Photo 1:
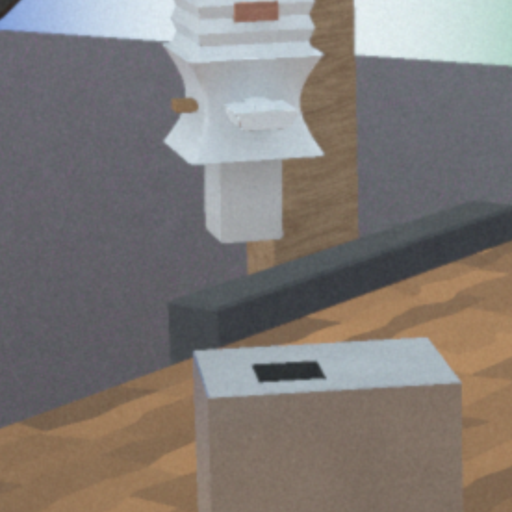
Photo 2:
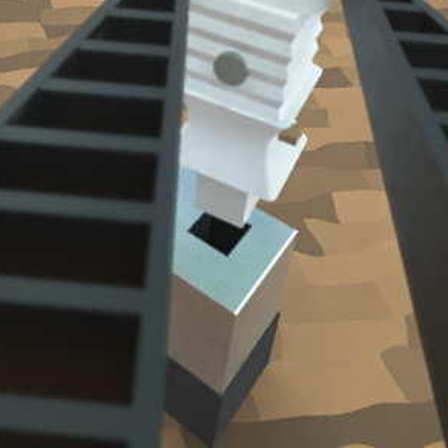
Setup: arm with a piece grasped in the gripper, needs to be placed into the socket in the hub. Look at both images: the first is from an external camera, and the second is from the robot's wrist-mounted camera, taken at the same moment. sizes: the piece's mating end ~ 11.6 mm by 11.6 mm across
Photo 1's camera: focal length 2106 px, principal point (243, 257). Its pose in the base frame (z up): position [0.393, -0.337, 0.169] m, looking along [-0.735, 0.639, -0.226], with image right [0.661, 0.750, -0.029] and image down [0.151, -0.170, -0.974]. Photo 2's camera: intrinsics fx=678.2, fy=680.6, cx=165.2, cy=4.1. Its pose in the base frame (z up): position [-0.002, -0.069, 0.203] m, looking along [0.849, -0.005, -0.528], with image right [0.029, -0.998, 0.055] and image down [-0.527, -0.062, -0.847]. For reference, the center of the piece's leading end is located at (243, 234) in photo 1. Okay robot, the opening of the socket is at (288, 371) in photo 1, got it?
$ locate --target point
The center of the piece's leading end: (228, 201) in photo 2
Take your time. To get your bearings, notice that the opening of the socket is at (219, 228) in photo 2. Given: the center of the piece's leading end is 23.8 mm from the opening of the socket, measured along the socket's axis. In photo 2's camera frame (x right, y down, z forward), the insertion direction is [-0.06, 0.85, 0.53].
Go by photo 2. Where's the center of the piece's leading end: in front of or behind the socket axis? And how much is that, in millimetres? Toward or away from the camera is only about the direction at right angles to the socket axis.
12 mm in front
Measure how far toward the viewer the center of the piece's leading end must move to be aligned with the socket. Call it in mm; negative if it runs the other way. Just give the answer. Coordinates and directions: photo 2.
-12
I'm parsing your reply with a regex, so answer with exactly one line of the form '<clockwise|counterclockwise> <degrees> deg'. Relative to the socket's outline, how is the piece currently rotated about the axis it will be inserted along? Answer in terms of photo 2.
counterclockwise 9 deg
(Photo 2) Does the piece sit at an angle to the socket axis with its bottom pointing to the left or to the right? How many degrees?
0 degrees
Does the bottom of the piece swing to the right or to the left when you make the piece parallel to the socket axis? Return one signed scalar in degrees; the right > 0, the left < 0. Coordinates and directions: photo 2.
0
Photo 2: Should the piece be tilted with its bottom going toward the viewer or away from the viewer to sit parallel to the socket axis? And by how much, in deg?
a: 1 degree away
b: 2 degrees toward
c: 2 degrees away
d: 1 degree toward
c
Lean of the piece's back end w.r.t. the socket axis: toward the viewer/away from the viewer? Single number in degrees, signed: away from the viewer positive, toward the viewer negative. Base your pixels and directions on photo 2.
2
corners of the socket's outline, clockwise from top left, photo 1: (250, 364), (317, 360), (327, 378), (258, 382)
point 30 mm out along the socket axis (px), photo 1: (284, 211)
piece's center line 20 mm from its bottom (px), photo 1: (242, 128)
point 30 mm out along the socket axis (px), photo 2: (232, 142)
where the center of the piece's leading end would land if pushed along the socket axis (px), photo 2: (217, 269)
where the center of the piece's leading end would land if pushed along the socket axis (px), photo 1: (247, 357)
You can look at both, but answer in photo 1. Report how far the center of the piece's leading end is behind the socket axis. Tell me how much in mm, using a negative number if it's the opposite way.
10
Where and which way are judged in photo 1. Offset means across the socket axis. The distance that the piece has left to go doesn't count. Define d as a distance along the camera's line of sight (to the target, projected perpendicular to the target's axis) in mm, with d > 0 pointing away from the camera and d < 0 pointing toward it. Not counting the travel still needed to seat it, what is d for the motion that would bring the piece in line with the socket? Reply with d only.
-10
